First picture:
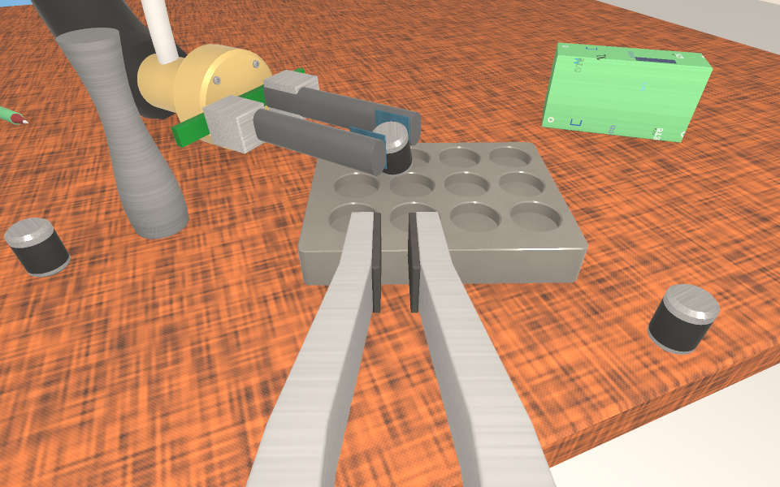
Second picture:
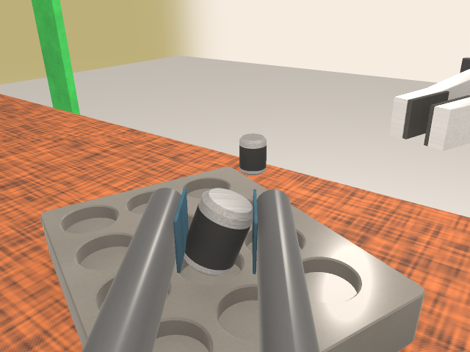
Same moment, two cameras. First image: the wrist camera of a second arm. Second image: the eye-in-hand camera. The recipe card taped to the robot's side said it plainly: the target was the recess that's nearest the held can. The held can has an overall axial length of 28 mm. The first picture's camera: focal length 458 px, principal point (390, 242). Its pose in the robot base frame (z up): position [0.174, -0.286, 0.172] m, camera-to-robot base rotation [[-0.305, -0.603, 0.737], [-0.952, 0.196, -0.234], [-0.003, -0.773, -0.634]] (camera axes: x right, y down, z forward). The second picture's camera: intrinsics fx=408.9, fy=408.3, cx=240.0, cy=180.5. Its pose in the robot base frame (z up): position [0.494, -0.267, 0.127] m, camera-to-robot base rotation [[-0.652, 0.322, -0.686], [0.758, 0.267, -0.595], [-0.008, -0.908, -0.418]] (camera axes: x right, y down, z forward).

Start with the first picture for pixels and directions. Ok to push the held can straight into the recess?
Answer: No. Swing the held can's top 8° right and 20° away from the camera, pivoting on its bottom. Move the held can 9.6 mm right and 6.1 mm towards the camera. Then push it straight in.
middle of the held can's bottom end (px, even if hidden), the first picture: (396, 165)
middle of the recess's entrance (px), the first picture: (411, 184)
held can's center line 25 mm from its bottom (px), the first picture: (389, 136)
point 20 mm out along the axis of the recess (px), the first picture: (412, 154)
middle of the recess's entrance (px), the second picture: (210, 263)
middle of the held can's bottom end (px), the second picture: (205, 261)
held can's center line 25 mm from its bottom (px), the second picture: (228, 206)
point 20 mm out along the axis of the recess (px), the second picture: (208, 221)
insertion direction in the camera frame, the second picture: [0.01, 0.91, 0.42]
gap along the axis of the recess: 9.2 mm
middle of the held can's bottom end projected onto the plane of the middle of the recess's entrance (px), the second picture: (206, 280)
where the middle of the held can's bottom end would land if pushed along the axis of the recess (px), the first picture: (395, 178)
